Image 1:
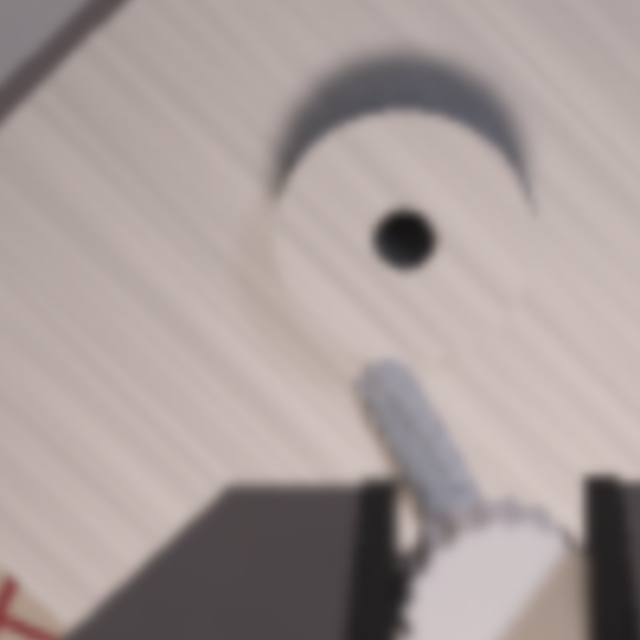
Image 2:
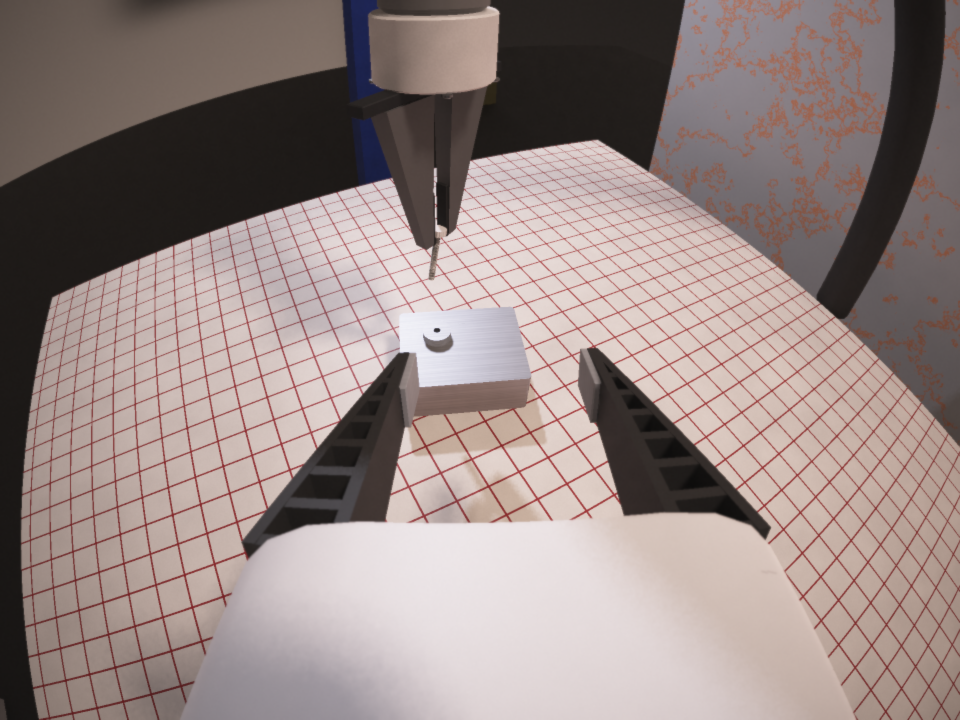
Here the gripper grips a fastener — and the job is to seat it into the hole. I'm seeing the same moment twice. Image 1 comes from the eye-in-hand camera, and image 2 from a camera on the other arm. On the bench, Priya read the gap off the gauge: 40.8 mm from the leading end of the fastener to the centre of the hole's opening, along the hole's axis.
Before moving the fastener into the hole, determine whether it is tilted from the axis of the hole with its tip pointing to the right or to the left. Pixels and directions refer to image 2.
left
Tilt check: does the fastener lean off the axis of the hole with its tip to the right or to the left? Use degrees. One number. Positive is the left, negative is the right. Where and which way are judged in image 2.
8.6
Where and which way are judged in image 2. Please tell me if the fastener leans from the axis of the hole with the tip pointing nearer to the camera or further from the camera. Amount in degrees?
8.1° nearer
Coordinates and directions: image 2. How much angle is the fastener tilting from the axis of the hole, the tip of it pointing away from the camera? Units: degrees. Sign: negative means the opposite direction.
-8.1
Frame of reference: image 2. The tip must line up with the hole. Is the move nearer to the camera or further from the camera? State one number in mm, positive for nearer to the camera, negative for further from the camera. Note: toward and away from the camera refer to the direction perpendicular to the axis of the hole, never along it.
2
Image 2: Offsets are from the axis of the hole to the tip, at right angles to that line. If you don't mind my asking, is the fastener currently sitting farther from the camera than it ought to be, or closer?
farther
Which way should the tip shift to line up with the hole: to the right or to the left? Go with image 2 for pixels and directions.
right
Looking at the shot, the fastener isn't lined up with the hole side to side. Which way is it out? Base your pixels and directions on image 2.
Left
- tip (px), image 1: (384, 389)
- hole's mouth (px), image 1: (404, 239)
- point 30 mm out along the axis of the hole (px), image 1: (393, 376)
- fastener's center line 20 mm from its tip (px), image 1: (452, 517)
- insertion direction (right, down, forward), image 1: [-0.03, -0.39, 0.92]
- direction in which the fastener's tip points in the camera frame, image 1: [-0.23, -0.40, 0.89]
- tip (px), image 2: (431, 278)
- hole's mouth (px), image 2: (436, 330)
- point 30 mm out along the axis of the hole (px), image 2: (435, 294)
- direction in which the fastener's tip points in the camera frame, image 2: [-0.17, 0.76, 0.63]
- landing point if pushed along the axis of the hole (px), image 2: (433, 328)
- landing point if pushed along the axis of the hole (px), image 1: (401, 201)
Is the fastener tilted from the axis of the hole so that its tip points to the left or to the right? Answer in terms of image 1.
left
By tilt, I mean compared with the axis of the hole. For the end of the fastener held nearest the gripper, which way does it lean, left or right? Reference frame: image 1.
right
